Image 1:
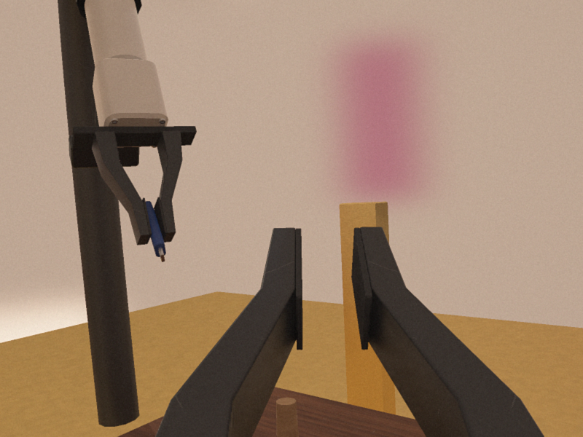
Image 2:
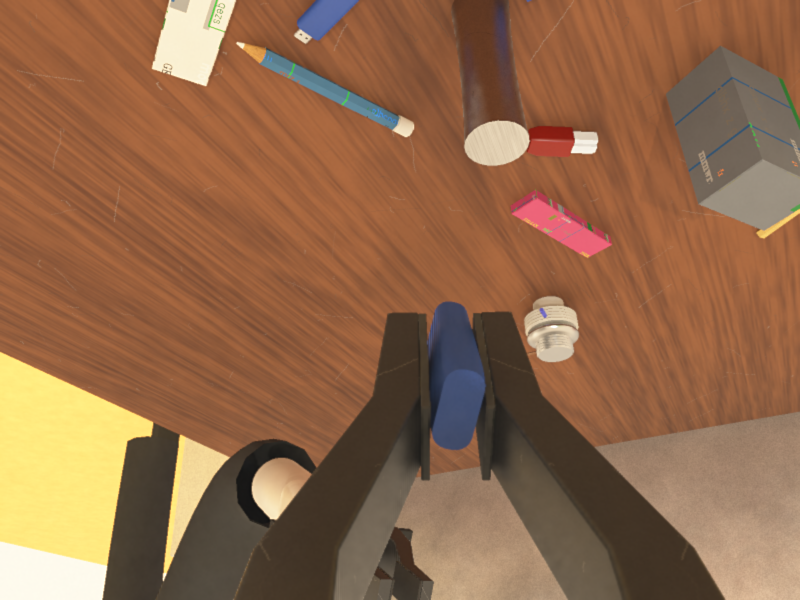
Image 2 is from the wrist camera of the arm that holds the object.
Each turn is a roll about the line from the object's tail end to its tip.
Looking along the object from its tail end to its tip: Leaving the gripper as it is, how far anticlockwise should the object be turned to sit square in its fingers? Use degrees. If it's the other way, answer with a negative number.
13
